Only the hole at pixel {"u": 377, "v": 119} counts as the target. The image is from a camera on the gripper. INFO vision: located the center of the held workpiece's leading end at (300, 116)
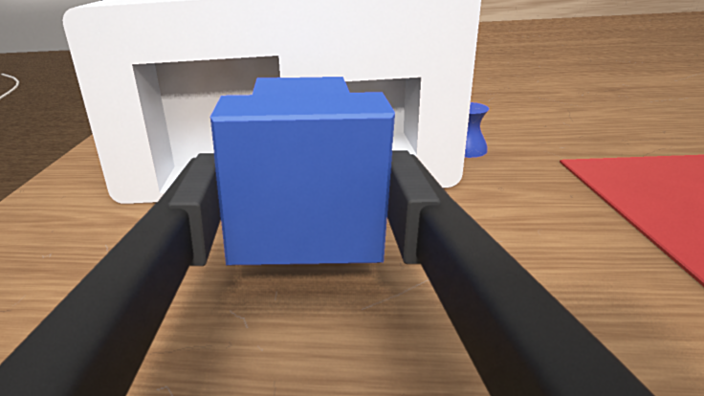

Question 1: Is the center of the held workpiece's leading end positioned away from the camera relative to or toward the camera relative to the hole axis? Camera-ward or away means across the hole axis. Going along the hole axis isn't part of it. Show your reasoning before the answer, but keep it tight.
Tip at (300, 116), hole at (377, 119)
Gap along the axis ≈ 18.5 mm
Pushed straight in, it lands at (300, 103)
Its miss has a component of 35.8 px toward the camera
Scale that way ≈ 2.03 px/mm
Offset = 35.8 / 2.03 = 17.6 mm
Answer: Toward
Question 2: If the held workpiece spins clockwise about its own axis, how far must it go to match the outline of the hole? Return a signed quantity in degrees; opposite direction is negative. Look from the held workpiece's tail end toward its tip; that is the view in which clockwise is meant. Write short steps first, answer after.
Across its tip, its midline runs from (262, 117) to (338, 116)
Matched to the hole, that would run from (262, 119) to (338, 114)
So it's rolled about 2° clockwise
Answer: -2
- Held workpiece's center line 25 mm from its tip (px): (301, 139)
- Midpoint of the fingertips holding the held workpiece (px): (303, 178)
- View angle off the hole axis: 22°
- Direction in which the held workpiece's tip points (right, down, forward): [0.00, -0.41, 0.91]
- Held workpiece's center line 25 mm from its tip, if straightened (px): (301, 139)
